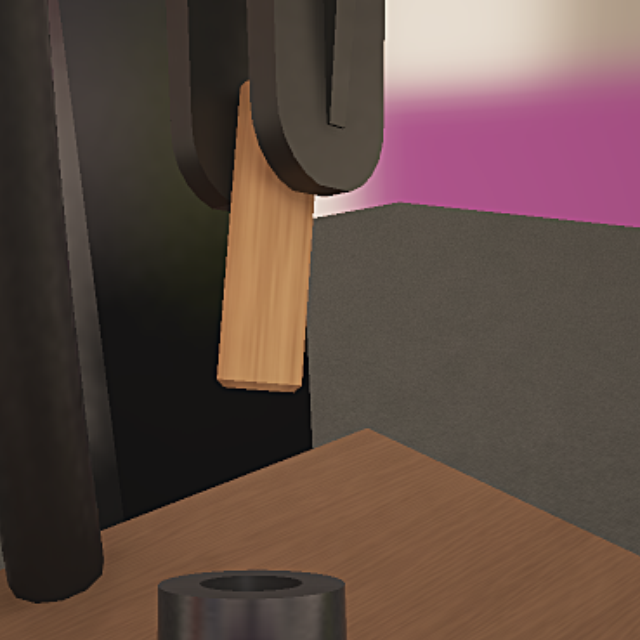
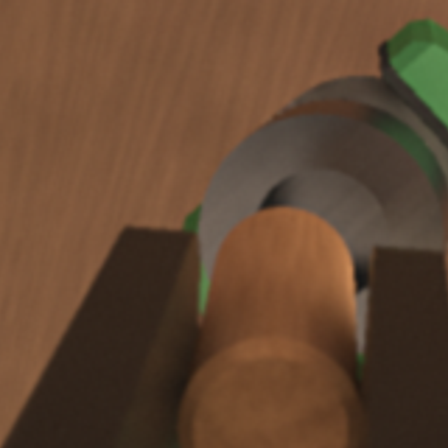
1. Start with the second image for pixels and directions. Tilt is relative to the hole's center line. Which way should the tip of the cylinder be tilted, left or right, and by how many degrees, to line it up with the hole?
Right, 8 degrees
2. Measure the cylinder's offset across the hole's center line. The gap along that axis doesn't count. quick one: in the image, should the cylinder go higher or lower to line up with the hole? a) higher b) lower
b
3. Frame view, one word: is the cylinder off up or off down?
up
